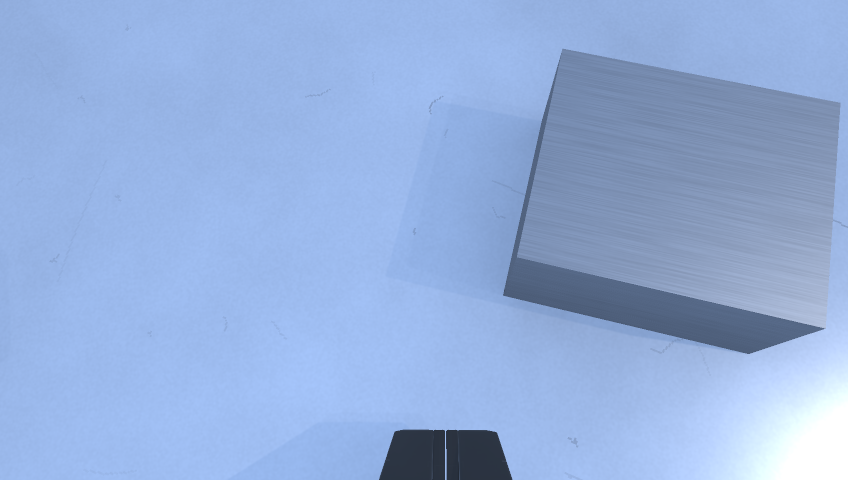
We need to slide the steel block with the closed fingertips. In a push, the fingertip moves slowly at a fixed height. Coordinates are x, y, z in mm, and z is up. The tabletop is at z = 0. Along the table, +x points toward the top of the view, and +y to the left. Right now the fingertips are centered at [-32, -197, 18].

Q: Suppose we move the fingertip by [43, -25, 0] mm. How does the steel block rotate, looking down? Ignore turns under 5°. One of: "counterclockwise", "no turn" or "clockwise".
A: clockwise
